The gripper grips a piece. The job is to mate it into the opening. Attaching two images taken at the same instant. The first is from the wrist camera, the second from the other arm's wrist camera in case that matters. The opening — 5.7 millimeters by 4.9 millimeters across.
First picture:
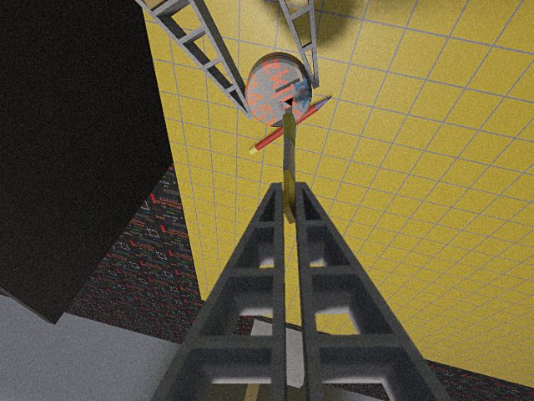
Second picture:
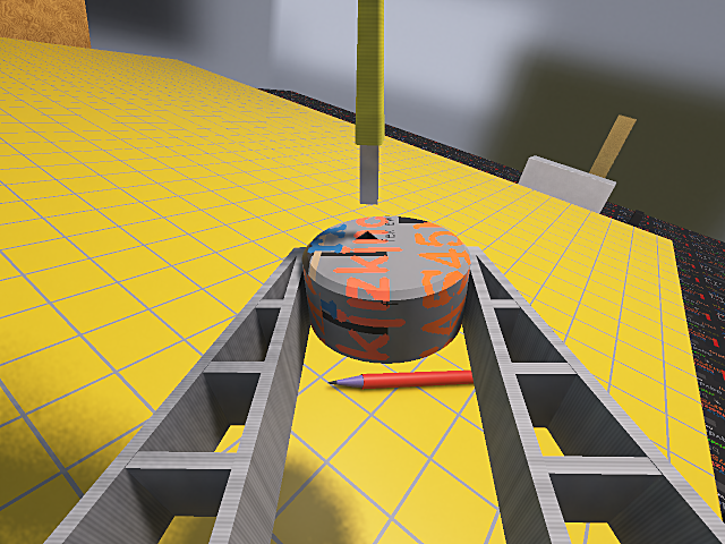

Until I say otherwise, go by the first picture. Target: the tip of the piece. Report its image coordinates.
(289, 109)

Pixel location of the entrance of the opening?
(289, 101)

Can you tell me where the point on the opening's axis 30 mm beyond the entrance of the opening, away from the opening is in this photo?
(291, 121)

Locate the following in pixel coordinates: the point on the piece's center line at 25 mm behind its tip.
(289, 127)

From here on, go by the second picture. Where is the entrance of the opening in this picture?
(366, 236)

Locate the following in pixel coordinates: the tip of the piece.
(369, 202)

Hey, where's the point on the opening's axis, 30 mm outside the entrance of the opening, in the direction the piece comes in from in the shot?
(363, 116)

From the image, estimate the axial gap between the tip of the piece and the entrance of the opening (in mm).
9.2

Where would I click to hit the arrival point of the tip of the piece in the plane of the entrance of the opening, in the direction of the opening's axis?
(370, 235)

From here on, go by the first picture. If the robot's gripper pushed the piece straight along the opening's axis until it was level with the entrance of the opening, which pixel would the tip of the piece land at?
(289, 103)

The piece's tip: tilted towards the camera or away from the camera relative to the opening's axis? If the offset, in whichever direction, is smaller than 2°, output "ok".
ok

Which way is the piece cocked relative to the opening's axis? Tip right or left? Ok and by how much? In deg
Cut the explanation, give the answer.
1.6° right

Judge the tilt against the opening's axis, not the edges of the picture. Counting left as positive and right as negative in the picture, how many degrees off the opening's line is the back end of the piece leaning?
1.6°

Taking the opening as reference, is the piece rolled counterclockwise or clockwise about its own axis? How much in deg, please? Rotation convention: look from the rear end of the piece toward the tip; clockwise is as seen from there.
Can't tell exactly from this view: somewhere between 15.0° clockwise and 13.0° counterclockwise. A closer look or another angle would help.
